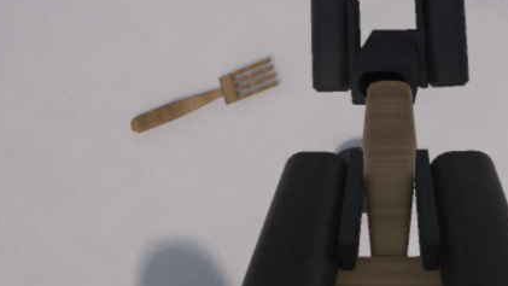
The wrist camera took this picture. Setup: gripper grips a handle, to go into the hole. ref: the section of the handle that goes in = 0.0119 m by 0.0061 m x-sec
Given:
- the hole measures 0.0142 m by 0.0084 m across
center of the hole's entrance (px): (382, 85)
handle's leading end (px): (389, 87)
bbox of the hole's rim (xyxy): [357, 71, 407, 99]
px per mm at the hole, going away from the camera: 3.3
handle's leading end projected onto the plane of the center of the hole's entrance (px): (390, 83)
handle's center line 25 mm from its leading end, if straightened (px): (374, 125)
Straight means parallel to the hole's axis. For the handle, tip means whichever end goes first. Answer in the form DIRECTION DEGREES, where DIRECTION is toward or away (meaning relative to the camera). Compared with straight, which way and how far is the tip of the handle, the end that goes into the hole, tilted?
away 3
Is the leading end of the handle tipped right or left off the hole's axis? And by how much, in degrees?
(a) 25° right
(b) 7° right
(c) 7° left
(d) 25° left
c
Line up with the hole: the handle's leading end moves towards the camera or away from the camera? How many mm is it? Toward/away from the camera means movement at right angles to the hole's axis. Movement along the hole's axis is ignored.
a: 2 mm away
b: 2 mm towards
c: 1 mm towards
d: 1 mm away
a
